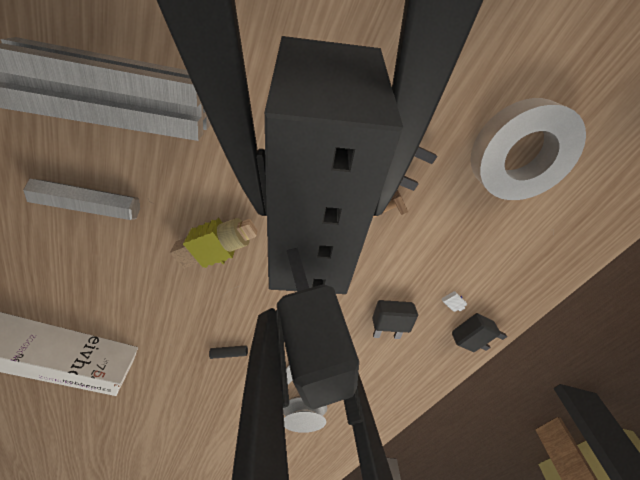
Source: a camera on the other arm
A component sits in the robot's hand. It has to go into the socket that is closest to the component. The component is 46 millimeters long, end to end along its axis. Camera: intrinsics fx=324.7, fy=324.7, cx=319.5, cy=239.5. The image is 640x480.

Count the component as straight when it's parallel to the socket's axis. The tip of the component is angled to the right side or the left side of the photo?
It is angled to the left side.
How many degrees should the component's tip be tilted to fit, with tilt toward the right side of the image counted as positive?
16°
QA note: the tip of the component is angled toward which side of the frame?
Left
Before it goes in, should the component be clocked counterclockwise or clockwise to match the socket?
clockwise
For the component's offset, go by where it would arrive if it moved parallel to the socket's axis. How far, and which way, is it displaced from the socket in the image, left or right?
9.6 mm left
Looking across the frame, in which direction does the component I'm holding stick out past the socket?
To the left.
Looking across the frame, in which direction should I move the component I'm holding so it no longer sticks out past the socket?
To the right.
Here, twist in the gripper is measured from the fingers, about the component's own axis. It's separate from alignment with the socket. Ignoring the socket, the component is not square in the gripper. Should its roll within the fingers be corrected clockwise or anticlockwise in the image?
Anticlockwise
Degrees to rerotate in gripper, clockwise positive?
-28°
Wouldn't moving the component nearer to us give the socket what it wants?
No
